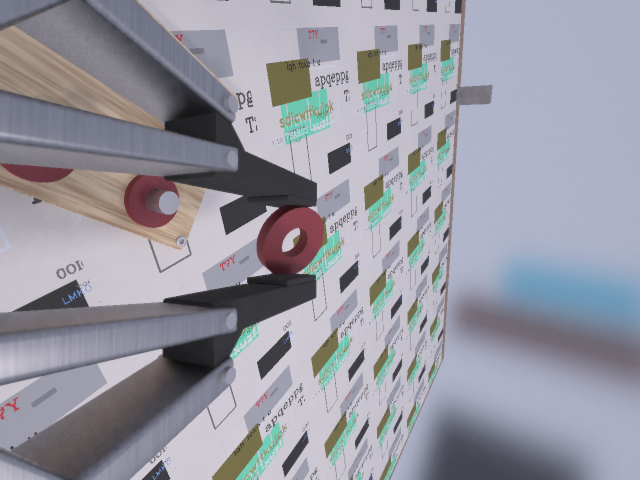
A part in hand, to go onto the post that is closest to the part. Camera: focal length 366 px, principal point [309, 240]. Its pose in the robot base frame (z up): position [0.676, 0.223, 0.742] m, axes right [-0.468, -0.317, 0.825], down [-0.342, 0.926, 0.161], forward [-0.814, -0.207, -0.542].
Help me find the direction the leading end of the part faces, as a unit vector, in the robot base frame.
[-0.13, -0.31, -0.94]
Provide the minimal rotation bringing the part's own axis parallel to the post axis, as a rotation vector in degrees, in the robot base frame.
[18, -7, 0]
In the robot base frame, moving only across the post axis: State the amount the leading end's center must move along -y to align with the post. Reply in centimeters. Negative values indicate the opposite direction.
0.6
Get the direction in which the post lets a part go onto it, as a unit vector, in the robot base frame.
[0.00, 0.00, -1.00]
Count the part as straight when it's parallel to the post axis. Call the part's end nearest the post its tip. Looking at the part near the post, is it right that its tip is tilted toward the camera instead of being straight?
No
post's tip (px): [169, 203]
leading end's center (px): [287, 237]
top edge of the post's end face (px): [171, 191]
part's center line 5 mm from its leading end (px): [294, 242]
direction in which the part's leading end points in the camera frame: [-0.62, -0.40, 0.68]
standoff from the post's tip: 8.6 cm
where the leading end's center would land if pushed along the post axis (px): [167, 213]
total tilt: 20 degrees
